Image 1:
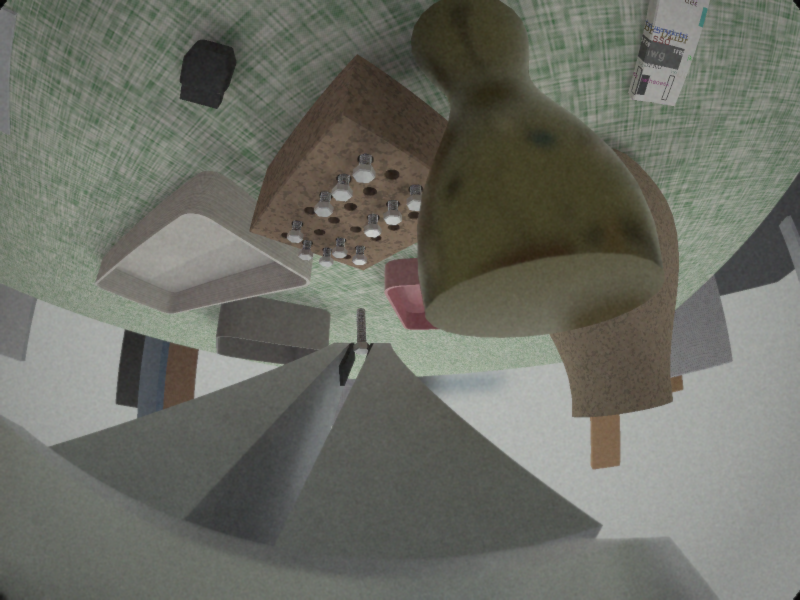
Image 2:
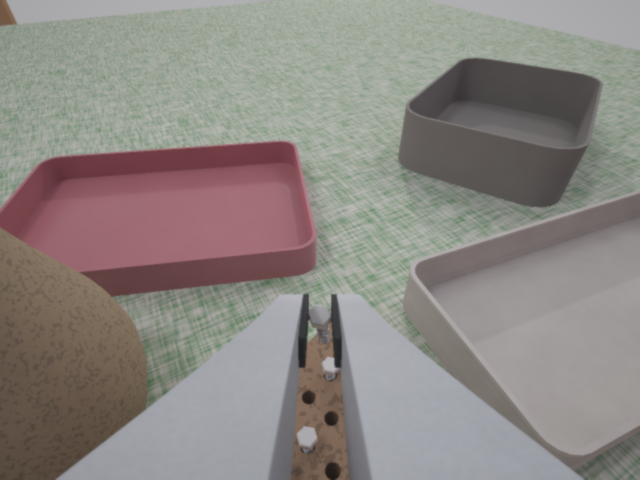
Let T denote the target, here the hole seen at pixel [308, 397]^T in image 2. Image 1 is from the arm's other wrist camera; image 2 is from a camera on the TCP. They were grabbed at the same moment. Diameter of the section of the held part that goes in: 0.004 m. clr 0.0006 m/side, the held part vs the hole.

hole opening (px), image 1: (376, 238)
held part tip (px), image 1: (361, 310)
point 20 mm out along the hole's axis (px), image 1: (374, 277)
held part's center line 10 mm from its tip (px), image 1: (361, 330)
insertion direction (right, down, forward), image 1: [0.00, -0.94, 0.33]
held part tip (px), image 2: (324, 338)
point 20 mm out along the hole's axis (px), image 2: (307, 370)
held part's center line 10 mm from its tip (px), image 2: (322, 327)
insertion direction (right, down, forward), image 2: [0.00, 0.75, 0.66]
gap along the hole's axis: 34.0 mm
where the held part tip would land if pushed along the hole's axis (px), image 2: (323, 388)
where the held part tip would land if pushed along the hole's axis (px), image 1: (364, 242)
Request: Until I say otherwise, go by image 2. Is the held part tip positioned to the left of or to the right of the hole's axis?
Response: right
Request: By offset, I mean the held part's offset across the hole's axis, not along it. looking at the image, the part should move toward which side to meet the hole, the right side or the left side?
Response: the left side
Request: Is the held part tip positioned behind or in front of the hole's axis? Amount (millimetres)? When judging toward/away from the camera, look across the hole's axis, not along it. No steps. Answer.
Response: 3.5 mm behind
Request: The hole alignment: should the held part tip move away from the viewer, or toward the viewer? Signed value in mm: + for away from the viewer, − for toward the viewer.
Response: -3.5
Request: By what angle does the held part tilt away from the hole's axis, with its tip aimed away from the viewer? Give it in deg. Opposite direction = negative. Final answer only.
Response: 15
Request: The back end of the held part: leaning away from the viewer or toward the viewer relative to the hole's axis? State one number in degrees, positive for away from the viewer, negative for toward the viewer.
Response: -15
